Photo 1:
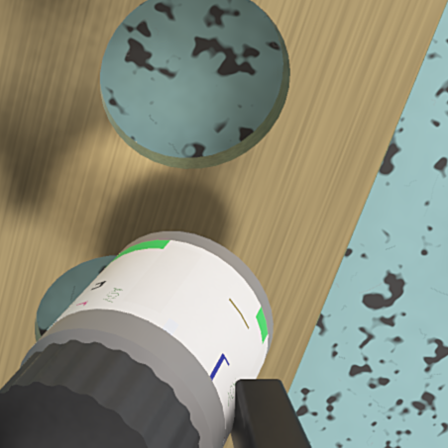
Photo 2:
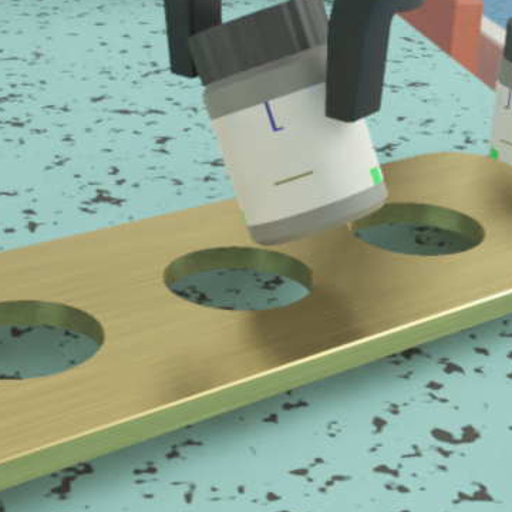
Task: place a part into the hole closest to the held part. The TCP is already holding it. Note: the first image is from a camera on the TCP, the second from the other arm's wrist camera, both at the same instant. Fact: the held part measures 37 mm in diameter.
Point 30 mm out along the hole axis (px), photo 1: (123, 413)
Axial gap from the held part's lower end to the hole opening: 14.3 mm
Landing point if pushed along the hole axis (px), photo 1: (182, 272)
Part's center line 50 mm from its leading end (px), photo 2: (259, 34)
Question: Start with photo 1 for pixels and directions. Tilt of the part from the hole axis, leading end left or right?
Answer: Right
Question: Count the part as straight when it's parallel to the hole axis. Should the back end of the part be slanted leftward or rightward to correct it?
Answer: It should be slanted rightward.
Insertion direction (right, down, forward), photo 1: [0.00, -0.35, 0.94]
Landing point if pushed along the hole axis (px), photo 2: (318, 275)
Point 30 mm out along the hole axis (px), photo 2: (241, 167)
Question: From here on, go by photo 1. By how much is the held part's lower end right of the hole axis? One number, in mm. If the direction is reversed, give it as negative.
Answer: 16.4
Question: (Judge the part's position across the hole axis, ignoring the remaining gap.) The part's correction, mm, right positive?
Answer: -16.4 mm
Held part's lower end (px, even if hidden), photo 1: (189, 306)
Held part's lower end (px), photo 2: (321, 224)
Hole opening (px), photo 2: (239, 276)
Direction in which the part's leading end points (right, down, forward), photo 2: [0.32, 0.92, 0.22]
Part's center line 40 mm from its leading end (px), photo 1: (110, 422)
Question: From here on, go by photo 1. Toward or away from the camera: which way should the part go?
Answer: Away from the camera
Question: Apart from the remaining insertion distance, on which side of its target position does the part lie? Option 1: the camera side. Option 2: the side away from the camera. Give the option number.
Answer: 1
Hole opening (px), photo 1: (118, 330)
